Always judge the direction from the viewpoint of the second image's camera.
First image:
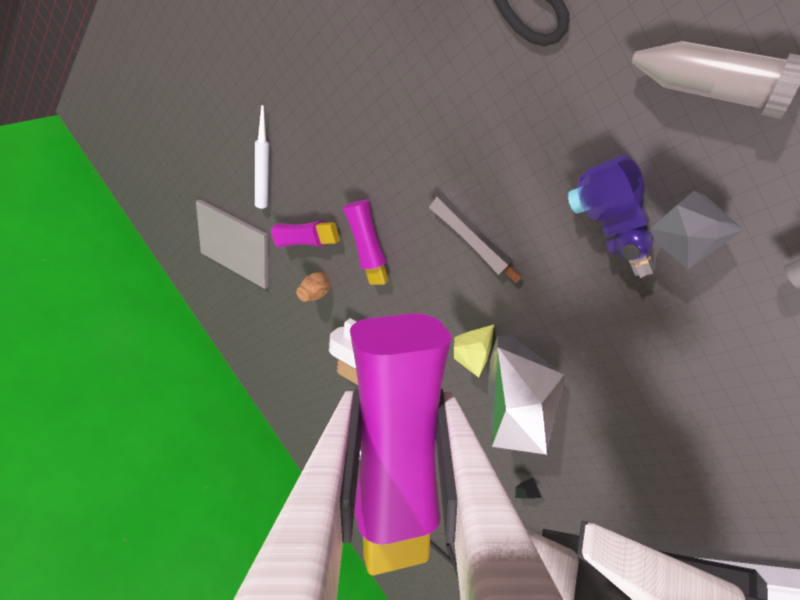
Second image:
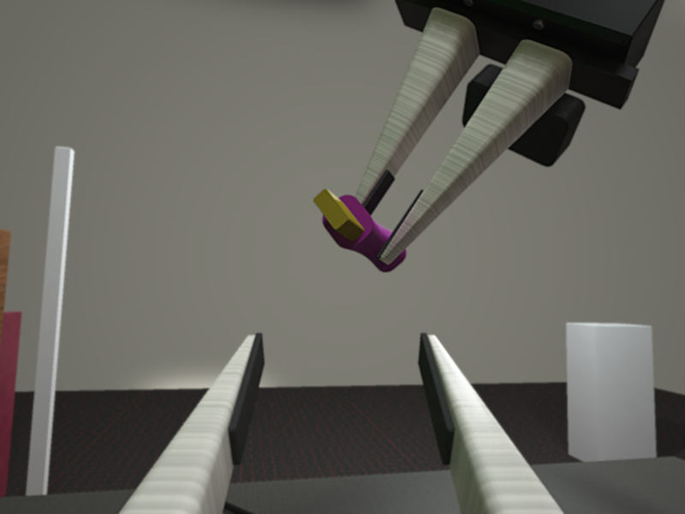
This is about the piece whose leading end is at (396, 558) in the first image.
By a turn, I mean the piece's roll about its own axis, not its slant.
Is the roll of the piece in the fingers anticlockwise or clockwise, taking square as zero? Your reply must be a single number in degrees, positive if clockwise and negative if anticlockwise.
+16
